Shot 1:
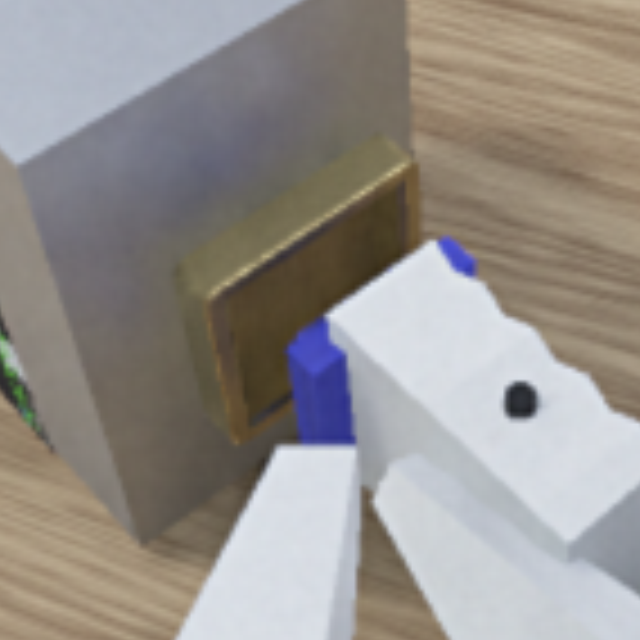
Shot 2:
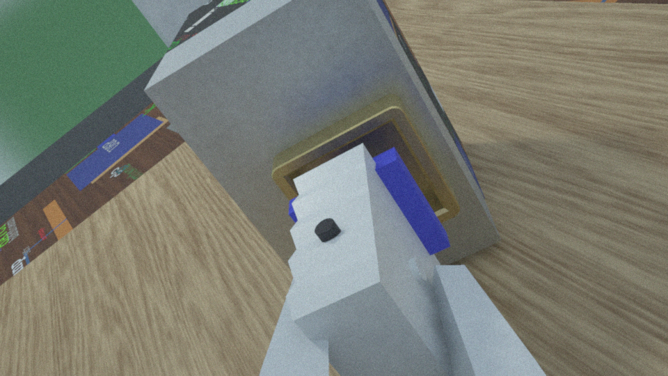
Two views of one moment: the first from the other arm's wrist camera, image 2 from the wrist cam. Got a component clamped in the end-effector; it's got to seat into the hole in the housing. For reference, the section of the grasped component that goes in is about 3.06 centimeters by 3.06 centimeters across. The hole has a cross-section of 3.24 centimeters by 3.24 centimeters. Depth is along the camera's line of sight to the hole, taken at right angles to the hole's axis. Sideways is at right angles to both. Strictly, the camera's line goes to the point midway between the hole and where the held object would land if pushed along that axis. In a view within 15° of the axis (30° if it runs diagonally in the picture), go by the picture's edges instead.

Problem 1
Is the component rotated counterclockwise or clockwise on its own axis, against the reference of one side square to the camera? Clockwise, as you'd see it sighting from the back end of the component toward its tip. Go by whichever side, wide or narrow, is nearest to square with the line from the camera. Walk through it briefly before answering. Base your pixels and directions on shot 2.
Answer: Across its tip, its midline runs from x=338, y=221 to x=399, y=191
Square to the camera, that would run from x=334, y=210 to x=402, y=202
So it's rolled about 23° counterclockwise
Answer: counterclockwise
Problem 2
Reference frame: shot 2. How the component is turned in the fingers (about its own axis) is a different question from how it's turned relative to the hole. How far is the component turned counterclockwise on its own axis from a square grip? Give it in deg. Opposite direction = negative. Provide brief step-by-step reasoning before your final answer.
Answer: Across its tip, its midline runs from x=338, y=221 to x=399, y=191
Square in the fingers, that would run from x=333, y=207 to x=402, y=206
So it's rolled about 31° counterclockwise
Answer: 31
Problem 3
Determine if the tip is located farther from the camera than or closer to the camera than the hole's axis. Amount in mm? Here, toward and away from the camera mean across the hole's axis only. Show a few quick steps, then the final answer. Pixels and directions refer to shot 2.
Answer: Shot 2: tip at x=368, y=206, hole at x=367, y=193
Shot 1: tip at x=354, y=332, hole at x=325, y=307
Let g be the gap along the axis, d the offset away from shot 2's camera, and s the offset to the right in shot 2
s ≈ -0.3 mm
In shot 2 it looks 3.4 mm out along the axis: 0.55 g + 0.84 d = 3.4
In shot 1 it looks 5.9 mm out along the axis: 0.86 g + 0.35 d + 0.36 s = 5.9
Solving: g = 7.3 mm, d = -0.7 mm
Answer: 0.7 mm closer
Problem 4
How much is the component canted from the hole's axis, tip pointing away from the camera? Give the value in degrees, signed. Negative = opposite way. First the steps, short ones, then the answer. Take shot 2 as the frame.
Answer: Tip at x=368, y=206
50 mm back along its center line: x=384, y=345
If it were straight, that would be at x=385, y=345
The difference has a component of 0.4 px farther from the camera
At about 3.48 px/mm, that's 0.4 / 3.48 = 0.1 mm
Its back end leans asin(0.1 / 50) = 0° that way
Answer: 0
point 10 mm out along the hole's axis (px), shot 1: x=366, y=346
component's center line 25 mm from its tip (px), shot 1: x=462, y=435
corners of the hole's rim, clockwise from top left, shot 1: x=230, y=301, x=400, y=186, x=407, y=313, x=254, y=423
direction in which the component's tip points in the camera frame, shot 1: [-0.68, -0.58, 0.45]
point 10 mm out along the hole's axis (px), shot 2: x=370, y=214
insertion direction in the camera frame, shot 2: [-0.02, -0.54, 0.84]
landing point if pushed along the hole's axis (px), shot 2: x=366, y=192
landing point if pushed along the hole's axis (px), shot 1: x=325, y=305
